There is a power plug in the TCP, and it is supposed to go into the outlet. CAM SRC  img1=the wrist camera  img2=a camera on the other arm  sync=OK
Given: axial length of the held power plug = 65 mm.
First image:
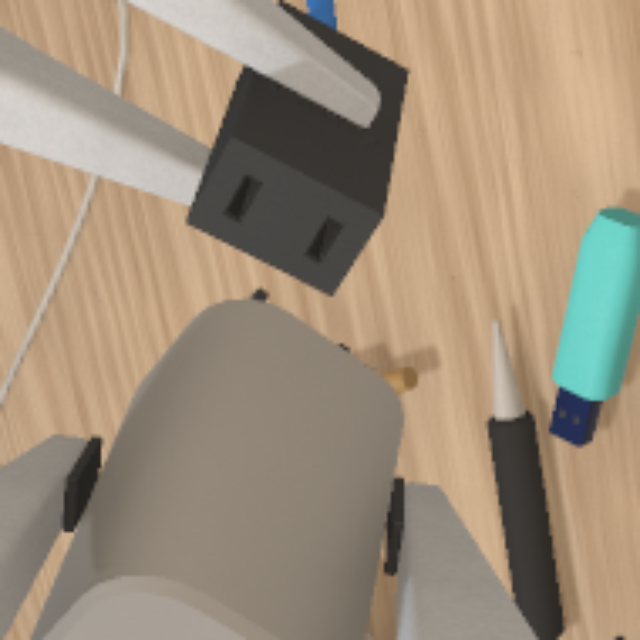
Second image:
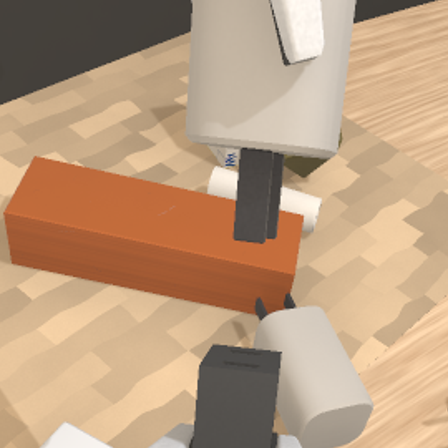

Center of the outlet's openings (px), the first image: [283, 219]
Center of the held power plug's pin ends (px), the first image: [291, 332]
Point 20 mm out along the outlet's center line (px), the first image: [262, 299]
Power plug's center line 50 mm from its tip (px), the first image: [209, 602]
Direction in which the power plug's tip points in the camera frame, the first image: [0.14, -0.62, 0.77]
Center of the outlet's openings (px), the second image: [243, 358]
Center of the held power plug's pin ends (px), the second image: [255, 239]
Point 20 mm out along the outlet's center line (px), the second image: [252, 261]
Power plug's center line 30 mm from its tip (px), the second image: [269, 80]
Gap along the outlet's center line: 24.0 mm
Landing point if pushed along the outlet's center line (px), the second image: [244, 353]
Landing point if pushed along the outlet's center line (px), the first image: [314, 234]
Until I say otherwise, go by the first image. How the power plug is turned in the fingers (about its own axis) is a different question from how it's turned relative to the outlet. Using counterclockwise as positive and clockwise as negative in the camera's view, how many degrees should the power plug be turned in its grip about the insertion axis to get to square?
+29°
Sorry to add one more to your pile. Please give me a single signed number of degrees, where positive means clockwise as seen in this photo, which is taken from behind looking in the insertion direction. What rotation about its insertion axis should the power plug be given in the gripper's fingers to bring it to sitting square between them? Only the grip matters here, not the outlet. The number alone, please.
-29
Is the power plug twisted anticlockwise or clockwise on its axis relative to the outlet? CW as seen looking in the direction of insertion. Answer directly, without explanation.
Clockwise
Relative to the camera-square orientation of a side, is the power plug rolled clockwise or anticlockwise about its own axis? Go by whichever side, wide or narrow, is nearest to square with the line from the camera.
Clockwise
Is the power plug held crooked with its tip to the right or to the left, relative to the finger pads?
Right
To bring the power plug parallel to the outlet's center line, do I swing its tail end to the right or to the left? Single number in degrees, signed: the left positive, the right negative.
-2
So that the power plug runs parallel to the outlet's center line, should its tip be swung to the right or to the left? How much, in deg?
Left, 2°
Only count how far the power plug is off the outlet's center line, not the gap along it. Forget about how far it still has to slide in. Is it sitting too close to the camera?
No
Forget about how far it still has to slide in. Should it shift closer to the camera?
Yes
